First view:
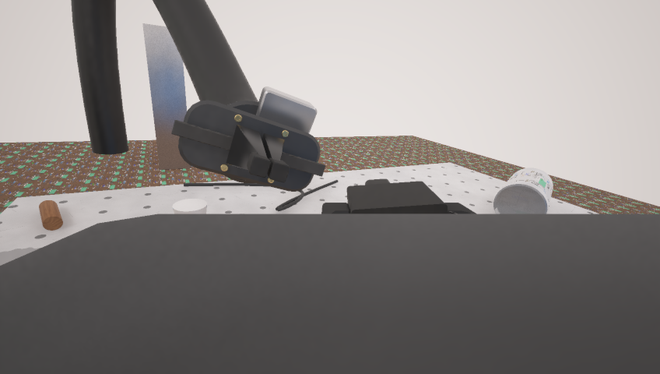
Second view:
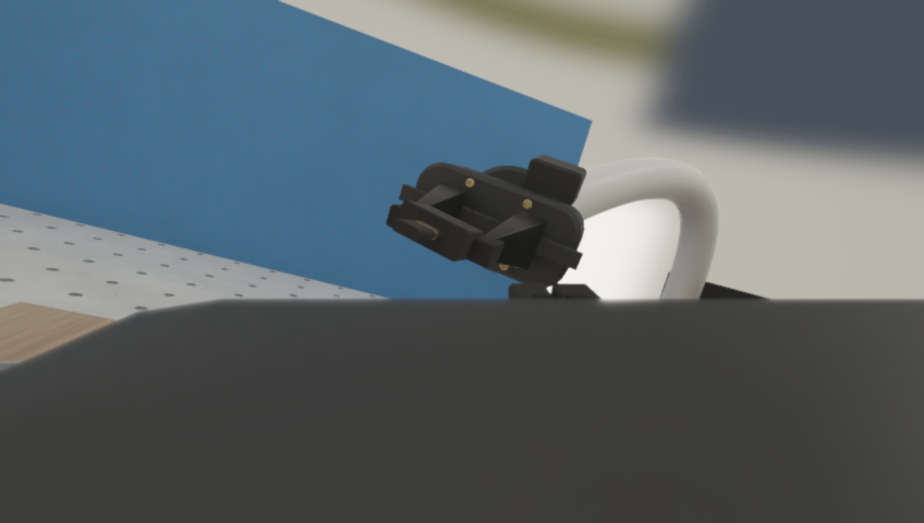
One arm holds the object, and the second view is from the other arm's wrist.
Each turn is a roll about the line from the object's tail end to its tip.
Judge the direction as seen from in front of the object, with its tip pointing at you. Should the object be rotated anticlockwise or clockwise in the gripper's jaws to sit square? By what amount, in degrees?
anticlockwise, 4°
